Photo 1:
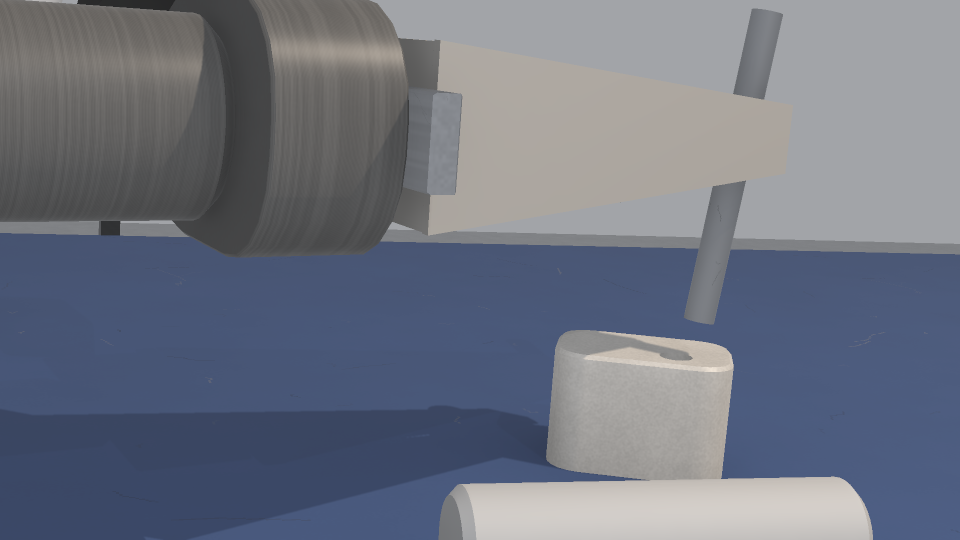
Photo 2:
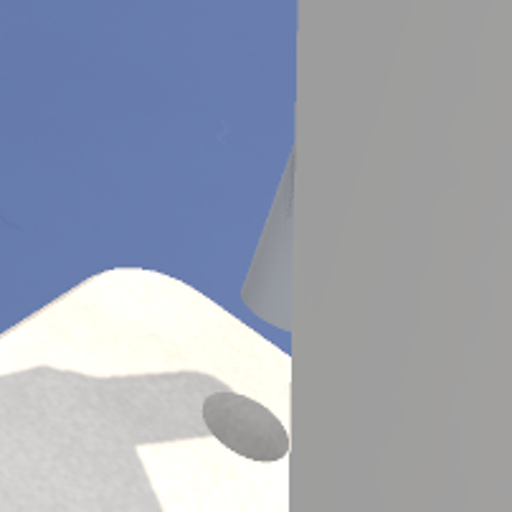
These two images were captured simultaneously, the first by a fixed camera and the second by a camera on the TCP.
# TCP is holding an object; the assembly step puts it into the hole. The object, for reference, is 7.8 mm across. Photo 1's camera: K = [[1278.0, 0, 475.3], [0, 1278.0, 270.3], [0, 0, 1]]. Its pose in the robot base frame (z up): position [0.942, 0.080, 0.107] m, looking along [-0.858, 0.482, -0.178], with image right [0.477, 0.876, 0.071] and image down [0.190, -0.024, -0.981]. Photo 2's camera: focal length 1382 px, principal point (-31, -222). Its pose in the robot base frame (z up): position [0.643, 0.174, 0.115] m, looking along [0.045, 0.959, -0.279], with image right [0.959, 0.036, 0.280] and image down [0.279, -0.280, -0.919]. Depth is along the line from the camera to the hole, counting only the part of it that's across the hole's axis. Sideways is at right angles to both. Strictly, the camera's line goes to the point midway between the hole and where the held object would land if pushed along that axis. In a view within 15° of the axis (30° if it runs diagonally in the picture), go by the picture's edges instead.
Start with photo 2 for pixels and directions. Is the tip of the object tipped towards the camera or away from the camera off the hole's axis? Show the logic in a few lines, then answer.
Tip at (280, 309)
10 mm back along its center line: (314, 214)
If it were straight, that would be at (317, 221)
The difference has a component of 6.5 px away from the camera
At about 5.04 px/mm, that's 6.5 / 5.04 = 1.3 mm
Its back end leans asin(1.3 / 10) = 7° that way, so its tip points towards the camera
Final answer: Towards

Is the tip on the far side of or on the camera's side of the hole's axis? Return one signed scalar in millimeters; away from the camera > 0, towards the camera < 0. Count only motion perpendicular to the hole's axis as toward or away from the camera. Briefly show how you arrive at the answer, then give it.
Photo 2: tip at (280, 309), hole at (245, 425)
Photo 1: tip at (698, 320), hole at (676, 356)
Let g be the gap along the axis, d the offset away from photo 2's camera, and s the offset to the right in photo 2
s ≈ -1.2 mm
In photo 2 it looks 10.8 mm out along the axis: 0.81 g + 0.58 d = 10.8
In photo 1 it looks 4.8 mm across the axis (right is positive): 0.96 d + 0.26 s = 4.8
Solving: g = 9.5 mm, d = 5.3 mm
Final answer: +5.3

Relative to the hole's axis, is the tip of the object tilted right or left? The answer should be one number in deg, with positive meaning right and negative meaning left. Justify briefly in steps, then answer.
Tip at (280, 309)
10 mm back along its center line: (314, 214)
If it were straight, that would be at (317, 221)
The difference has a component of 5.0 px left
At about 11.36 px/mm, that's 5.0 / 11.36 = 0.4 mm
Its back end leans asin(0.4 / 10) = 2° that way, so its tip points right
Final answer: +2
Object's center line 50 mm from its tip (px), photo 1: (741, 127)
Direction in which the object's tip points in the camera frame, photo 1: [-0.19, 0.97, 0.12]
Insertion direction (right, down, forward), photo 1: [-0.07, 0.98, 0.18]
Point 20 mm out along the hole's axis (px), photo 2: (320, 248)
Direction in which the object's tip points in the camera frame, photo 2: [-0.29, 0.95, 0.15]
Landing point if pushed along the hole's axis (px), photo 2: (246, 388)
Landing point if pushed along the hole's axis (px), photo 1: (695, 356)

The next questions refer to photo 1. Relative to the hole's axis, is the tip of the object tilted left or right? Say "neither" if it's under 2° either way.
Left
